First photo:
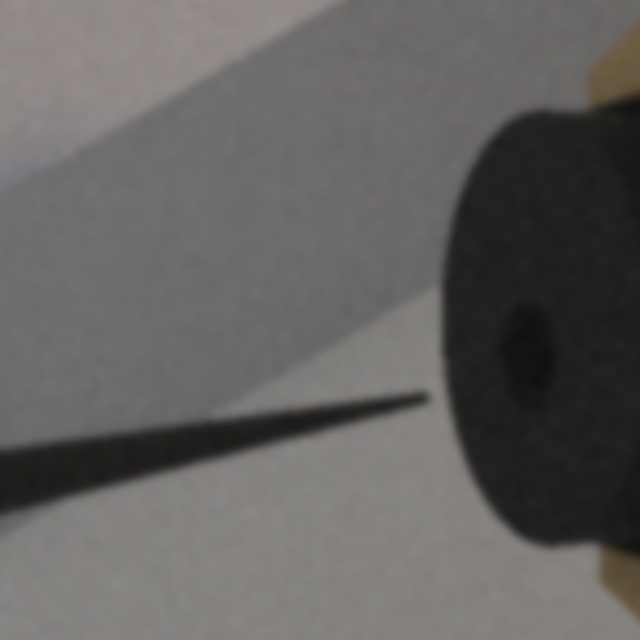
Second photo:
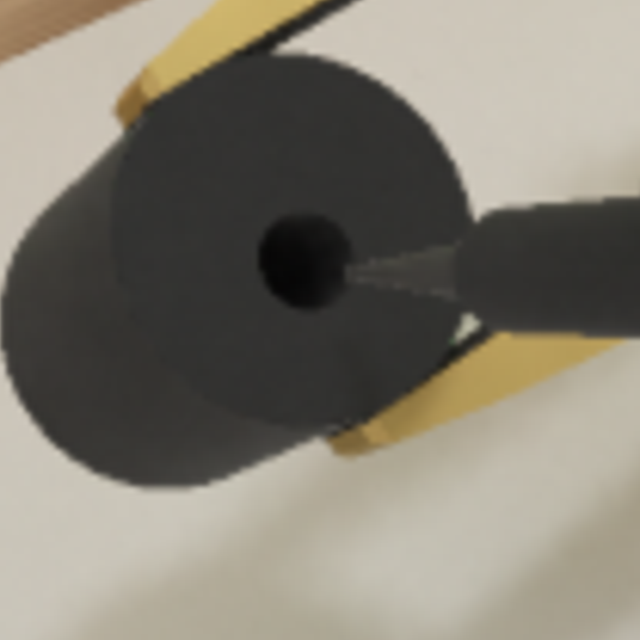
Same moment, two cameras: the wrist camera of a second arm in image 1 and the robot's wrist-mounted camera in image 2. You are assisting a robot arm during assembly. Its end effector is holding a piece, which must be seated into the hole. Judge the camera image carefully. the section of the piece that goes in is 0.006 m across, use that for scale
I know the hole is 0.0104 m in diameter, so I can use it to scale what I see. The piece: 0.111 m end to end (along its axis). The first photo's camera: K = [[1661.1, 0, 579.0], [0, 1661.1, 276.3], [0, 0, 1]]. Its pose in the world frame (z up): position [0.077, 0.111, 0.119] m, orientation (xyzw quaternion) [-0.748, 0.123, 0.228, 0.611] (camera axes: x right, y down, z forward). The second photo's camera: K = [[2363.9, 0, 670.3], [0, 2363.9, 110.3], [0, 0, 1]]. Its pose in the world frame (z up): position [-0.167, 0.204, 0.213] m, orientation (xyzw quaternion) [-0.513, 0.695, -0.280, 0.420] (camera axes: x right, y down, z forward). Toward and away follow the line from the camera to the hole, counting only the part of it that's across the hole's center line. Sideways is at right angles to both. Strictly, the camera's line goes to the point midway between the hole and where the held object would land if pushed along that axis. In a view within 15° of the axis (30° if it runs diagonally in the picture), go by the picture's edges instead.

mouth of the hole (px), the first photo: (527, 356)
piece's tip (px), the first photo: (428, 397)
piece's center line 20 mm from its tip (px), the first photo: (201, 442)
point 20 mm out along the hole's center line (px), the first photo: (319, 364)
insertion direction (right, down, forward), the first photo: [0.87, -0.01, 0.50]
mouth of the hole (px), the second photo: (306, 260)
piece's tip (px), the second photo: (349, 273)
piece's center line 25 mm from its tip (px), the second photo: (437, 271)
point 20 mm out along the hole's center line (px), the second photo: (378, 215)
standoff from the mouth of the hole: 9 mm
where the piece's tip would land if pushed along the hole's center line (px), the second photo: (316, 293)
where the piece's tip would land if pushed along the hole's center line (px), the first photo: (522, 392)
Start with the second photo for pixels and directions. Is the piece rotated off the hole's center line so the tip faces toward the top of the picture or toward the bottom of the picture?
up
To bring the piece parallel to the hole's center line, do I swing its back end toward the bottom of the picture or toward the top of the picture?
up
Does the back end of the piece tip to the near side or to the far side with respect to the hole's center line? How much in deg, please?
8° to the near side
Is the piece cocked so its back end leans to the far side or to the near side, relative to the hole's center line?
near side
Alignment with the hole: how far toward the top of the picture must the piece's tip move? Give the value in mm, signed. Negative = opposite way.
3
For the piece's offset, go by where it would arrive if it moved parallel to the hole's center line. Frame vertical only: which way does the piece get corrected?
Toward the top
